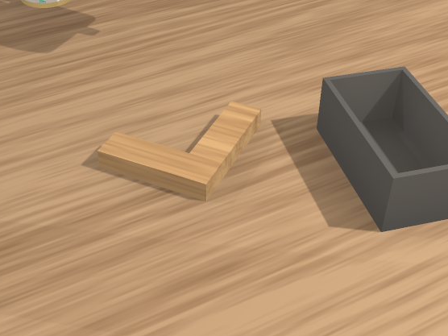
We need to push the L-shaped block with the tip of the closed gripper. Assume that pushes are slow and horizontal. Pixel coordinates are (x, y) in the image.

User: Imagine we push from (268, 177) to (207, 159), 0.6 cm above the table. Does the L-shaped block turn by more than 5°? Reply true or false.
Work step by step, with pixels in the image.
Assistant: In the image, it goes mostly left.
The center of mass is at (191, 152).
The push's line passes through the center of mass.
Pushing left, through the center of mass, slides it with almost no turn.
Answer: false
